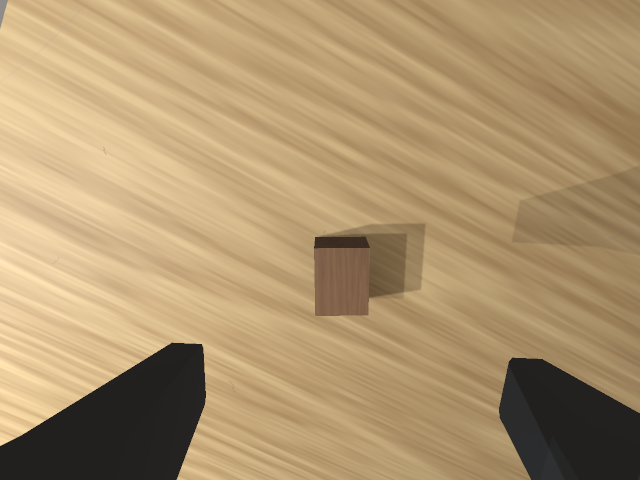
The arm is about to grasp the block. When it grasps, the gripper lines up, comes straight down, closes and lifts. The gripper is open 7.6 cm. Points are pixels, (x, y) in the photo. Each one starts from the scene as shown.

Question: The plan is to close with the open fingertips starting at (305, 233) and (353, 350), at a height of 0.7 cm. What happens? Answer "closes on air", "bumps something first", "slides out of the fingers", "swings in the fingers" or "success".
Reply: success

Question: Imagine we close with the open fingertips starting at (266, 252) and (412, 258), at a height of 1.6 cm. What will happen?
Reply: It's held firmly, and lifts cleanly.

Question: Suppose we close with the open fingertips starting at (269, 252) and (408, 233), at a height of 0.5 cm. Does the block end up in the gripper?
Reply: Yes

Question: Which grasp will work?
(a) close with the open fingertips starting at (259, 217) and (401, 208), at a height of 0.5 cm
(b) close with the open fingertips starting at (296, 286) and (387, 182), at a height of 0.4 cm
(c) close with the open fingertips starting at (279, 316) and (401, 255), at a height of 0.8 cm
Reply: (c)

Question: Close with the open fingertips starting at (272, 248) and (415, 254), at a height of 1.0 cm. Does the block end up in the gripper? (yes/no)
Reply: yes

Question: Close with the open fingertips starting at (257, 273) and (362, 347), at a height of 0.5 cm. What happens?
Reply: It slips out as the fingers close.

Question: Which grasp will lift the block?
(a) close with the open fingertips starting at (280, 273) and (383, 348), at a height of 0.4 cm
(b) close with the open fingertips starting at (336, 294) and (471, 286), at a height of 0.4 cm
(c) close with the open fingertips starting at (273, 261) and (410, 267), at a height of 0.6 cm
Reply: (c)
